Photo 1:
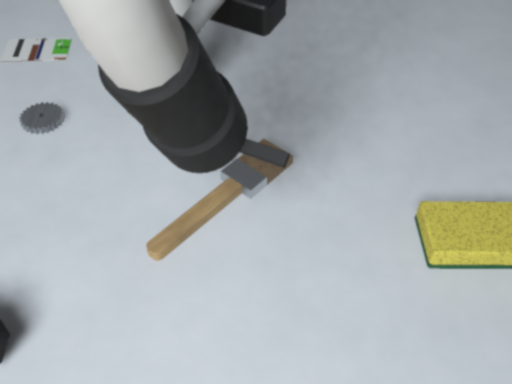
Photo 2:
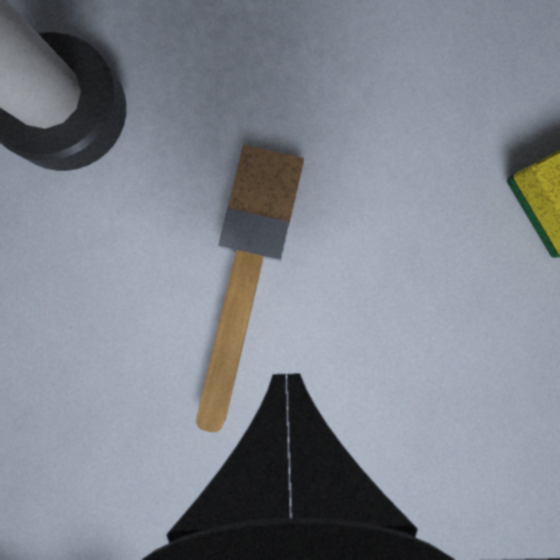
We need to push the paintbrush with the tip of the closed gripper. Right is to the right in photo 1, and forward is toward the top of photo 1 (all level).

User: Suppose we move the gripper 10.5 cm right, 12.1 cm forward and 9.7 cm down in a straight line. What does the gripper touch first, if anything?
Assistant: Nothing
